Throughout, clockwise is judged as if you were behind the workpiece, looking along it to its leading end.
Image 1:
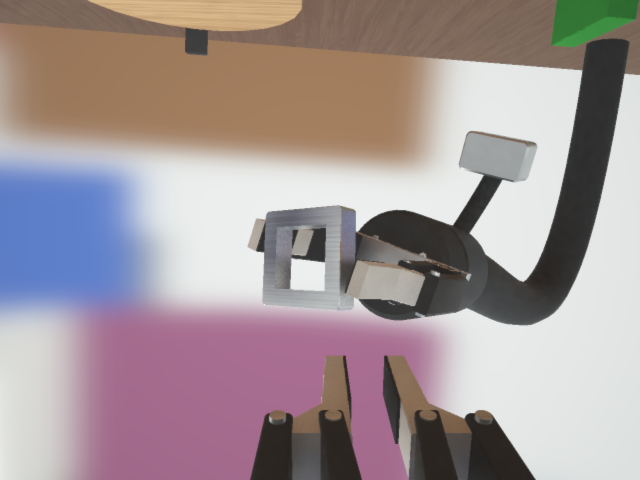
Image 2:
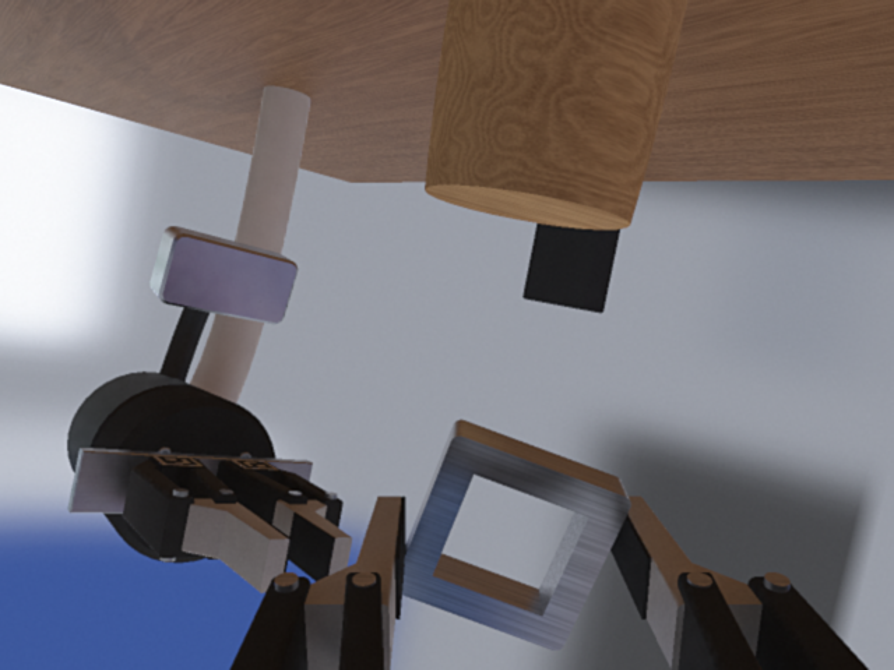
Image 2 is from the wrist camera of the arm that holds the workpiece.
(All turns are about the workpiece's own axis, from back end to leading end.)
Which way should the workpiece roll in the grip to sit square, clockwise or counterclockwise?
Counterclockwise
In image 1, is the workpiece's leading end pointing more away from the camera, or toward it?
Toward
